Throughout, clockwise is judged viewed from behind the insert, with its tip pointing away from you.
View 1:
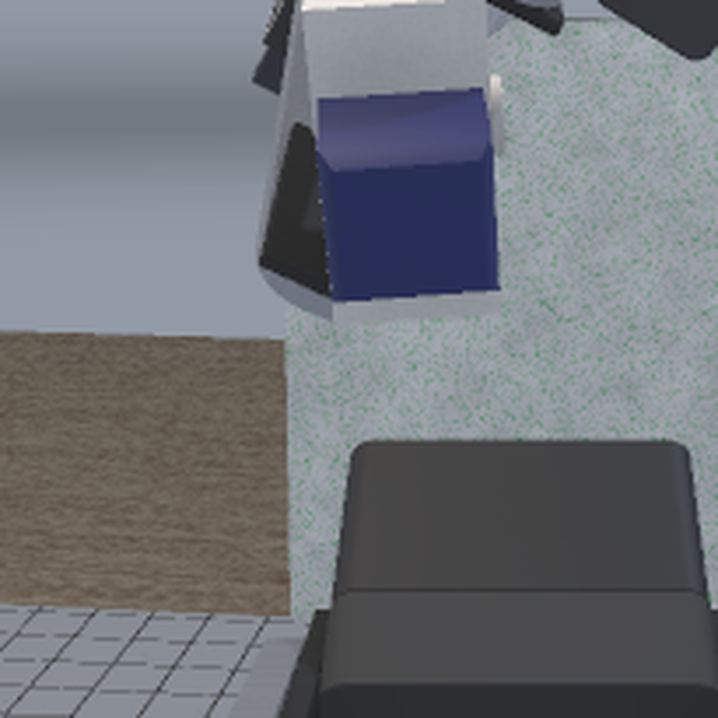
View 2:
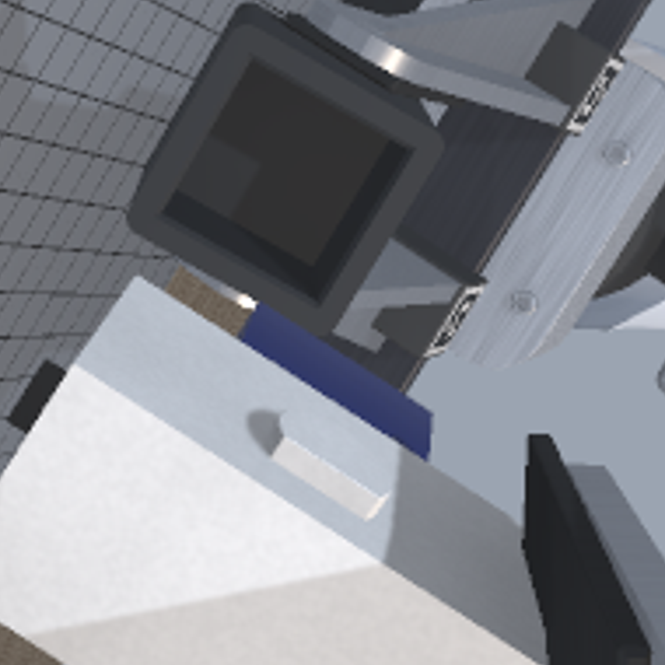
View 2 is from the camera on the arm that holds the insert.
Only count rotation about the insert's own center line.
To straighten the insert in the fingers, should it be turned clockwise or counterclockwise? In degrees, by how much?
31 degrees counterclockwise
